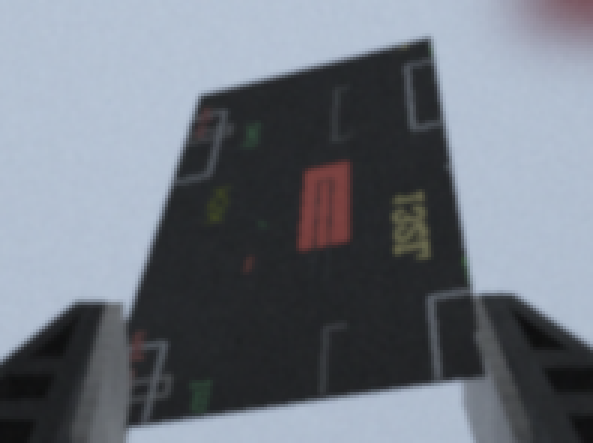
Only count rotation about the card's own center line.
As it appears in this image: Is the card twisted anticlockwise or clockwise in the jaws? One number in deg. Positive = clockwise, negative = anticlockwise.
-17

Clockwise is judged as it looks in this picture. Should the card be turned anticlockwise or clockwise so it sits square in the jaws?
clockwise

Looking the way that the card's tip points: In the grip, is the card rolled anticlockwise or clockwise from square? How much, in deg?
17 degrees anticlockwise
